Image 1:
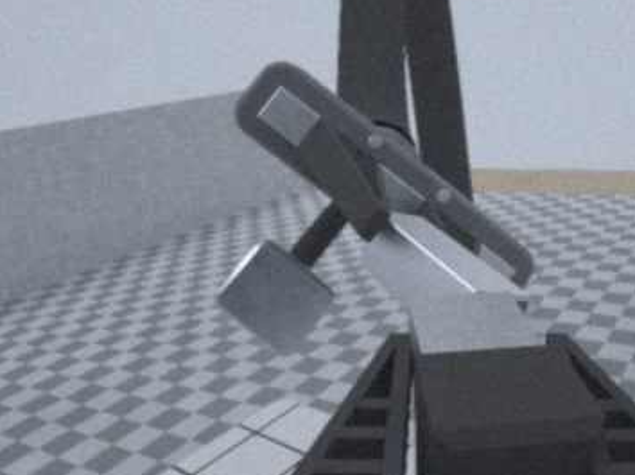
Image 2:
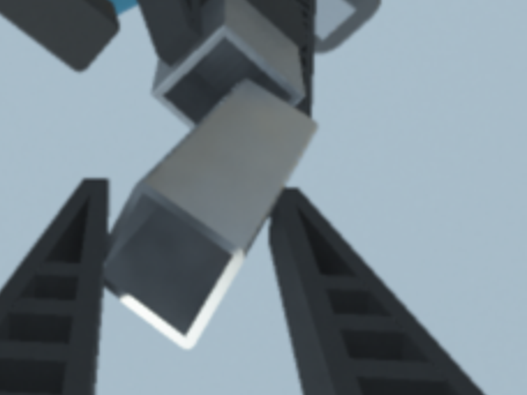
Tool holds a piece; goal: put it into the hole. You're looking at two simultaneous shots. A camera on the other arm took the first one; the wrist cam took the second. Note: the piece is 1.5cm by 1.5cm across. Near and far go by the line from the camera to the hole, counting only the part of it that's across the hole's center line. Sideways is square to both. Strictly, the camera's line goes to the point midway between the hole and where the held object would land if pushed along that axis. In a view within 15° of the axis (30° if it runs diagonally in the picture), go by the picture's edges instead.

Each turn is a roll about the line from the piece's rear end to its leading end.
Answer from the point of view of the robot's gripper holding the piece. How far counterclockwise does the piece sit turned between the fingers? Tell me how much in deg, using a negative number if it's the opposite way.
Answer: -25

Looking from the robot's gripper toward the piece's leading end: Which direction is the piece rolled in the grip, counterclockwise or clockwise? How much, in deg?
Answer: clockwise, 25 deg

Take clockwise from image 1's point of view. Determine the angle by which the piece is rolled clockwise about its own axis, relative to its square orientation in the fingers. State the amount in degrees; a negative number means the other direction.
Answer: -25
